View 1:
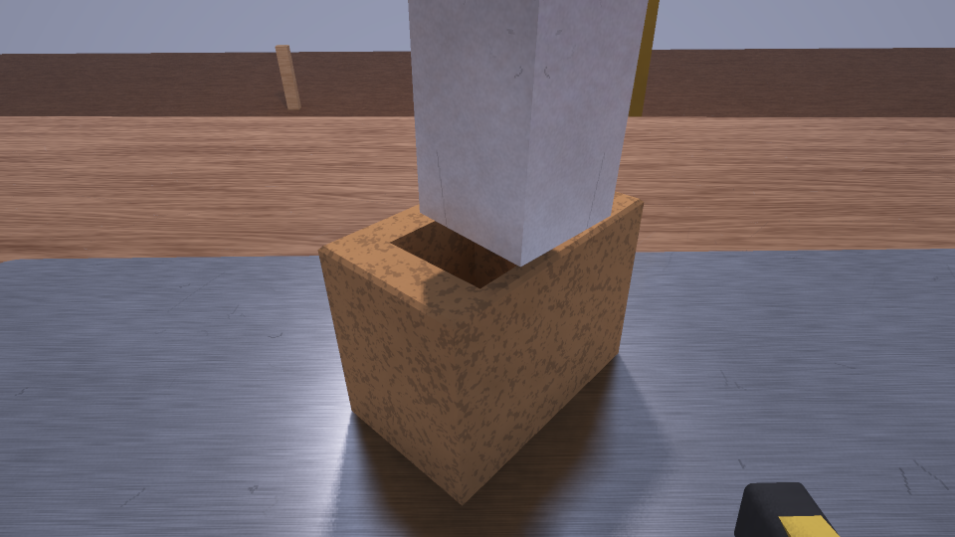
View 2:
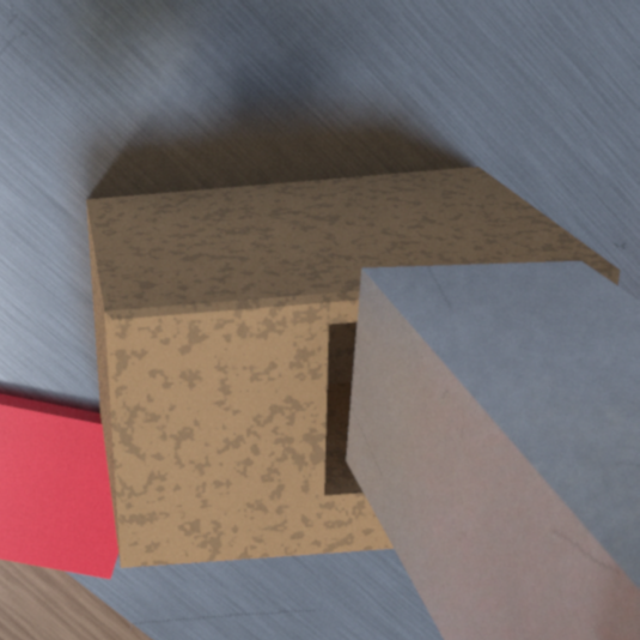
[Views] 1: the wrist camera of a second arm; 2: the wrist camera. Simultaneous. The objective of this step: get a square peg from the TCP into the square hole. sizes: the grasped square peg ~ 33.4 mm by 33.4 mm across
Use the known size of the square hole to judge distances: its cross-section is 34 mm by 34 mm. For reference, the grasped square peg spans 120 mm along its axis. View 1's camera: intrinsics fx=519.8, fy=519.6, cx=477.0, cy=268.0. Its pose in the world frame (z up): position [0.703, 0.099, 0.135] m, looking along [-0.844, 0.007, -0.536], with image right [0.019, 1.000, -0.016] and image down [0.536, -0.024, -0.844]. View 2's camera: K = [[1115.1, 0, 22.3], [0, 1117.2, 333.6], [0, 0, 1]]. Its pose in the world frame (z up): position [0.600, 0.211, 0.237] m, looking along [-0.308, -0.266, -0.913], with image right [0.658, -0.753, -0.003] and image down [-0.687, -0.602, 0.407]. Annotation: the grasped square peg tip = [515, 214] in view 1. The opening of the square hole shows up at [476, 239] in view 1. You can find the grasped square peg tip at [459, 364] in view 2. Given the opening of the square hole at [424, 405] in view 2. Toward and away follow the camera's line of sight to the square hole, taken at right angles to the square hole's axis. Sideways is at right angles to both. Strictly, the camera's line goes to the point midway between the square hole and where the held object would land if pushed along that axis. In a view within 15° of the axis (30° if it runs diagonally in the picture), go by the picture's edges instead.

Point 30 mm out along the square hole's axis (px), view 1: [474, 132]
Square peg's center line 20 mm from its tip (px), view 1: [519, 135]
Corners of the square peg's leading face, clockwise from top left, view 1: [419, 212], [511, 175], [610, 215], [520, 267]
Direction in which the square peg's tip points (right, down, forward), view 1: [-0.01, 0.83, 0.56]
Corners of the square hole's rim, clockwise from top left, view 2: [328, 324], [532, 307], [514, 481], [324, 495]
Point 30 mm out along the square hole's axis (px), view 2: [489, 499]
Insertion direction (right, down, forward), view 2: [0.00, -0.41, 0.91]
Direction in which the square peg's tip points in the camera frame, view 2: [0.01, -0.37, 0.93]
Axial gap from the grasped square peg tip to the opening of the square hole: 12.6 mm
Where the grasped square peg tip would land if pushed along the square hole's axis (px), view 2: [432, 332]
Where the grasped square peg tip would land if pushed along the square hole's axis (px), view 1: [514, 257]
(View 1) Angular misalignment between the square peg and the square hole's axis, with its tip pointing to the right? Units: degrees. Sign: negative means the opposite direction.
-2
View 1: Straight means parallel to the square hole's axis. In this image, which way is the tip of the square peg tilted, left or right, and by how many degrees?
Left, 2 degrees
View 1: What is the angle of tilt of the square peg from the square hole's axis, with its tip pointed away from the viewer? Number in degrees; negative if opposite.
1
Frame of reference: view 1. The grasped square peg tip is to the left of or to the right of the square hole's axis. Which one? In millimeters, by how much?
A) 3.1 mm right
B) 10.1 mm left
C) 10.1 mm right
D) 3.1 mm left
C
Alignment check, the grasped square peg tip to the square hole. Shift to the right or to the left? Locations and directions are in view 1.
Left
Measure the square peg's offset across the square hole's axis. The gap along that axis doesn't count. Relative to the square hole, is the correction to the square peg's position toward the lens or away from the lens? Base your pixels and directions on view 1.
Away from the lens
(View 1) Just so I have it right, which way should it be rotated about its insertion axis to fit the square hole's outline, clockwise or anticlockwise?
Anticlockwise
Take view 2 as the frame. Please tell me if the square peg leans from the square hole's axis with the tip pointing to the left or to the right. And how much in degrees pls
1° left
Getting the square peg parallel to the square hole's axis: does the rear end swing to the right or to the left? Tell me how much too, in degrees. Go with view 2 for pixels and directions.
1° left
